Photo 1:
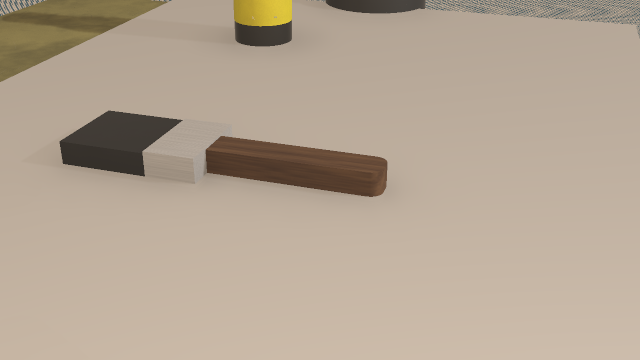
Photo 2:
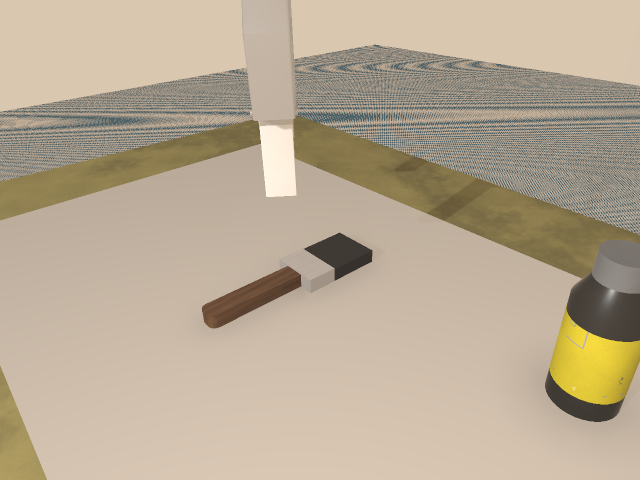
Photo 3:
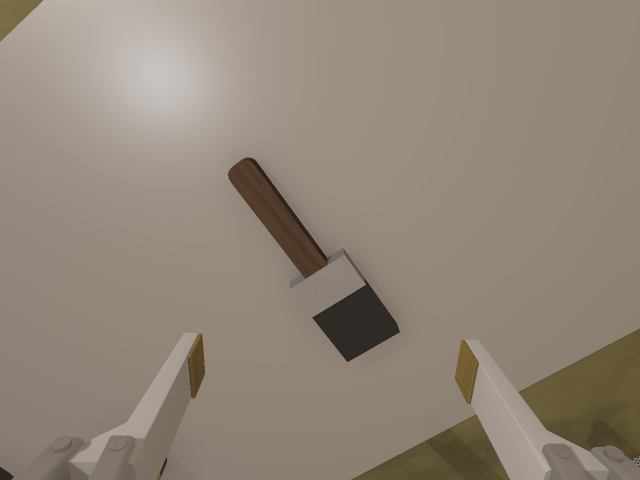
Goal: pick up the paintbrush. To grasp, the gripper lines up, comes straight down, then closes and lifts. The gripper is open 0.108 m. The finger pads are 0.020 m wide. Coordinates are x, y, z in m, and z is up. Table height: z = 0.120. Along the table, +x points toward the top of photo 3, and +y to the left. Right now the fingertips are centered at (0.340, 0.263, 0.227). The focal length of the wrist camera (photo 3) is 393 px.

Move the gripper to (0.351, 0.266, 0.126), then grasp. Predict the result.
It's held firmly, and lifts cleanly.

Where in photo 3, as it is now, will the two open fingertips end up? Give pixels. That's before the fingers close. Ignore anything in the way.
(239, 246) and (403, 251)
